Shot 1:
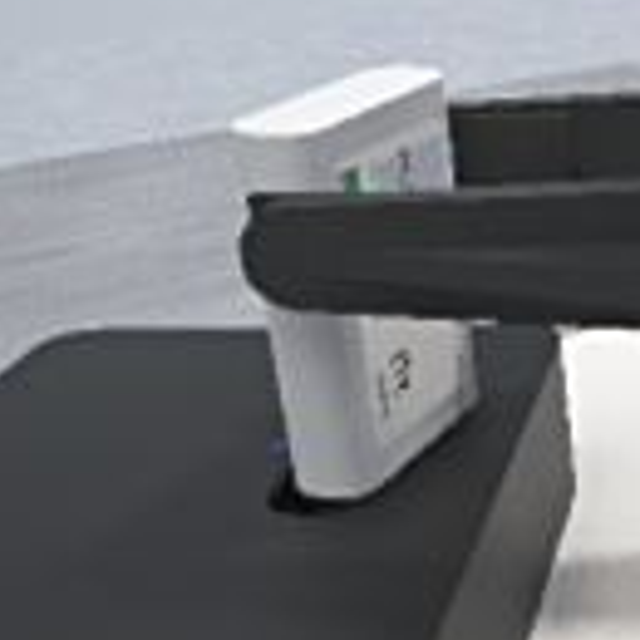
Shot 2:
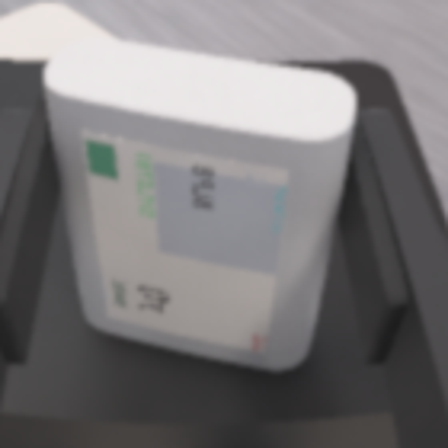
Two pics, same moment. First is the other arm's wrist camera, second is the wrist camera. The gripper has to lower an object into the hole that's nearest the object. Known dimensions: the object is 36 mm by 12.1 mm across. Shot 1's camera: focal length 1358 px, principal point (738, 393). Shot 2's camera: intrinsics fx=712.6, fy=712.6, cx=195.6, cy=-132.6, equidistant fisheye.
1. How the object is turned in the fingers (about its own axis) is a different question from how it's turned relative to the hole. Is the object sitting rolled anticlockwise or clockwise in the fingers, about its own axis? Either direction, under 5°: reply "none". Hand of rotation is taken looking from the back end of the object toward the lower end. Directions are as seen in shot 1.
clockwise

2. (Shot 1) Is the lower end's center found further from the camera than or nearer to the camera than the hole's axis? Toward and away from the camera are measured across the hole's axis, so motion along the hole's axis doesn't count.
nearer

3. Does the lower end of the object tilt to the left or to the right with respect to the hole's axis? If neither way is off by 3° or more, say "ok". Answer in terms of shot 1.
ok

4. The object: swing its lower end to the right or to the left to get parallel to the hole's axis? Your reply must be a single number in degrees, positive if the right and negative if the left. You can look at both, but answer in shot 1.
1

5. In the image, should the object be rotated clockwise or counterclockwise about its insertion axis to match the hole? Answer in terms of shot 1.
counterclockwise

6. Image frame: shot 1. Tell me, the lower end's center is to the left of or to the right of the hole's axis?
right
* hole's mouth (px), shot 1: (349, 447)
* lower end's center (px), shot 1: (392, 438)
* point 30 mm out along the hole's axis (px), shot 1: (314, 254)
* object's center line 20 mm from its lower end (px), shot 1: (374, 310)
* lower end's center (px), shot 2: (196, 322)
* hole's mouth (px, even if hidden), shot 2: (200, 294)
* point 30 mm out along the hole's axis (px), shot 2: (201, 171)
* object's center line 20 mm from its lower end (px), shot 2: (196, 247)
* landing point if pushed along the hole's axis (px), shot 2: (196, 328)
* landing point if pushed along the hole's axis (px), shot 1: (394, 449)

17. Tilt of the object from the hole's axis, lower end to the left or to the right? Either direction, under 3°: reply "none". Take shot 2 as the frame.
none
